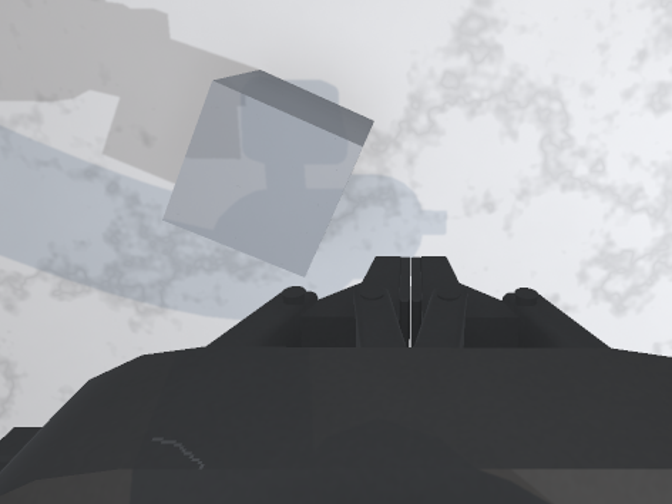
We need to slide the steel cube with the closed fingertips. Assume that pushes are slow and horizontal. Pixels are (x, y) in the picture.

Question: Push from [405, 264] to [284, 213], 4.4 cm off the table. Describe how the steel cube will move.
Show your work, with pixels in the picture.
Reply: In the picture, it goes mostly left.
The center of mass is at [280, 164]. Projected to the push's height, it's at [273, 171].
The push's line passes below the center of mass.
Pushing left, below the center of mass, turns it clockwise.
Answer: It slides, and turns clockwise by about 35° (seen from above).
